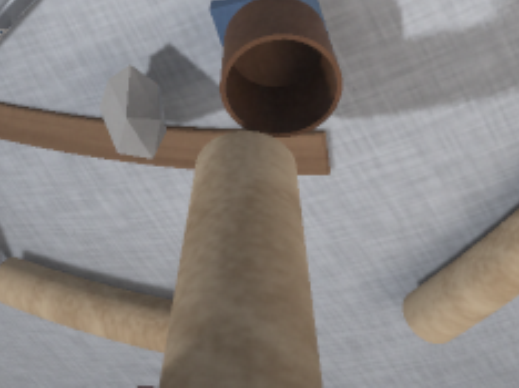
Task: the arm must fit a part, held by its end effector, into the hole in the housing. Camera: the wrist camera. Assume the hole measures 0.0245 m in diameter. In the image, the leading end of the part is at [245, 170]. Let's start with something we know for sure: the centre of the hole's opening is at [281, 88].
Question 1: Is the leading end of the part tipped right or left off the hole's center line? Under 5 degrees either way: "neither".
neither
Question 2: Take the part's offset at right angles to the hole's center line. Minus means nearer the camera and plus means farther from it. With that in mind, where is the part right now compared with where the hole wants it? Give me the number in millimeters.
+20 mm
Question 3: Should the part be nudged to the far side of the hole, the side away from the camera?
No
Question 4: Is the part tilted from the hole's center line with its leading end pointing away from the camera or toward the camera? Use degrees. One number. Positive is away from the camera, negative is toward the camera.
0
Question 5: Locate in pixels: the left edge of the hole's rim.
[225, 90]
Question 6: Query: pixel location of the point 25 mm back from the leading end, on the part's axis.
[244, 238]
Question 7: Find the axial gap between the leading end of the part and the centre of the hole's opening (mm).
4
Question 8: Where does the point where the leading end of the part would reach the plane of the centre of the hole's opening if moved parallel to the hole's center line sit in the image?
[245, 161]
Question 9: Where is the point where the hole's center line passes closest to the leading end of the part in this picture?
[282, 96]
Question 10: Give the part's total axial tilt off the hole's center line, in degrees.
1
